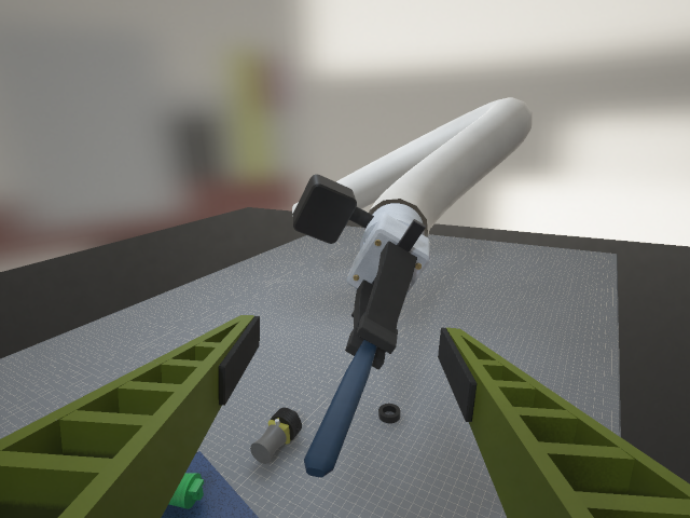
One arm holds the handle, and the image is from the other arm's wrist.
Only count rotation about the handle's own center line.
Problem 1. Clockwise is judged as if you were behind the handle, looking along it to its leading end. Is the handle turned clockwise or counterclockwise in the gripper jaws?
Clockwise

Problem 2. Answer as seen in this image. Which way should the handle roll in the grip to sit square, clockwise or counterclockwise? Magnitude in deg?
32° clockwise
